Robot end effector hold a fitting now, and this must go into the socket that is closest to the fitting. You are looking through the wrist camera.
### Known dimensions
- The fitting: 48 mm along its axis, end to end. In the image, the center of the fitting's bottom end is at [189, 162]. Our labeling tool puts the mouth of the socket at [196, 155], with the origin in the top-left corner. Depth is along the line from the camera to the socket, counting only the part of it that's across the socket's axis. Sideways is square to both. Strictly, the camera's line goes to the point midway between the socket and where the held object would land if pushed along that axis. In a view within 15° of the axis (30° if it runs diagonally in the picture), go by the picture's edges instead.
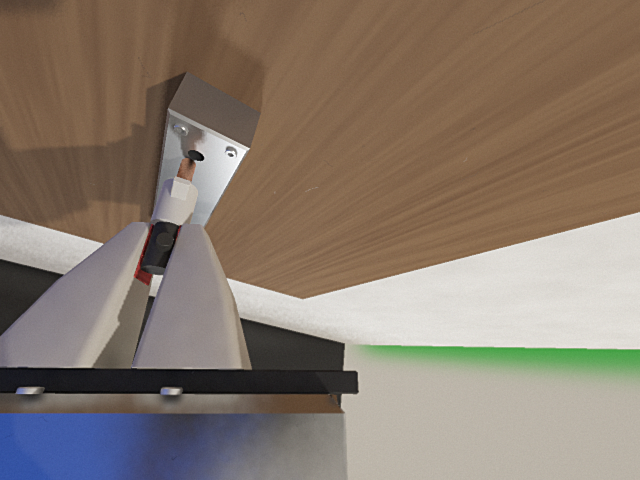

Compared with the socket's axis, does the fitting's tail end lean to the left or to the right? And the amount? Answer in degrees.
Right, 4 degrees
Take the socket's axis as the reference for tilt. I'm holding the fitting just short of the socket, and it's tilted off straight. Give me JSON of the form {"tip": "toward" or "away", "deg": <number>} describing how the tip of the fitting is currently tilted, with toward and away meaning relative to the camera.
{"tip": "away", "deg": 5}
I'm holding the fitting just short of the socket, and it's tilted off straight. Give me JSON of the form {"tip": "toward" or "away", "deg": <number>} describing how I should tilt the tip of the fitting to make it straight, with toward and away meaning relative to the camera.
{"tip": "toward", "deg": 5}
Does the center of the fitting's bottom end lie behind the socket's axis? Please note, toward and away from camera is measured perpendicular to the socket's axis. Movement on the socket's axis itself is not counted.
Yes
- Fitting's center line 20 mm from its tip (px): [177, 202]
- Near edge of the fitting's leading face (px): [190, 158]
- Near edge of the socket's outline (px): [198, 151]
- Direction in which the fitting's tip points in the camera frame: [0.00, -0.88, 0.47]
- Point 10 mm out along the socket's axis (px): [188, 174]
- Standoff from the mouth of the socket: 2 mm
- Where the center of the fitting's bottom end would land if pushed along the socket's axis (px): [190, 159]
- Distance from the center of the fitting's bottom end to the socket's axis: 4 mm
